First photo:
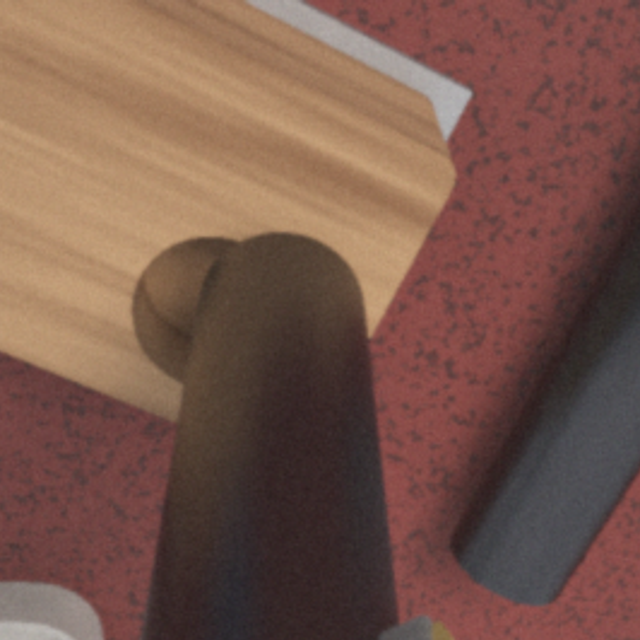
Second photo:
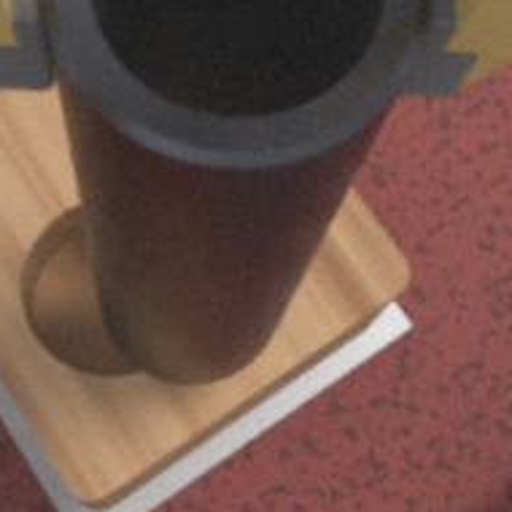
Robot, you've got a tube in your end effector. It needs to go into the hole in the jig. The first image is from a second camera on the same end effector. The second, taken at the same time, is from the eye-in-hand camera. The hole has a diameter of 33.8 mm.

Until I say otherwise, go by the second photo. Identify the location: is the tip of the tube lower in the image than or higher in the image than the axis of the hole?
lower

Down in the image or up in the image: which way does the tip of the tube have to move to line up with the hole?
up

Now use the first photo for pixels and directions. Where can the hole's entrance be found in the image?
[214, 316]

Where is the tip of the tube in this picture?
[281, 314]

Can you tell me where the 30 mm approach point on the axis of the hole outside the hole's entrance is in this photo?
[204, 384]

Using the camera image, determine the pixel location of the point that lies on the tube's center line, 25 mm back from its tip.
[279, 372]

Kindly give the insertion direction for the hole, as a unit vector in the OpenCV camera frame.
[0.00, -0.59, 0.81]

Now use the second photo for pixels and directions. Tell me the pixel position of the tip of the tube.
[191, 292]

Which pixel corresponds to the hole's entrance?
[112, 285]

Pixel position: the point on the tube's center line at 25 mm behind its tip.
[196, 261]

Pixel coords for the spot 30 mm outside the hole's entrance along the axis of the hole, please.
[108, 247]

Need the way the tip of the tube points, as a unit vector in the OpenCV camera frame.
[-0.07, 0.33, 0.94]

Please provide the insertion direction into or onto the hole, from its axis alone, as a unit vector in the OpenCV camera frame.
[-0.07, 0.33, 0.94]

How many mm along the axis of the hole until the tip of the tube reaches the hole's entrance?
9.1 mm

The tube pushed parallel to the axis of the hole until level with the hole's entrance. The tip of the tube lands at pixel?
[190, 302]

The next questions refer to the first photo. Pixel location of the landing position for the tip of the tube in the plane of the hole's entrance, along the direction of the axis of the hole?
[282, 295]
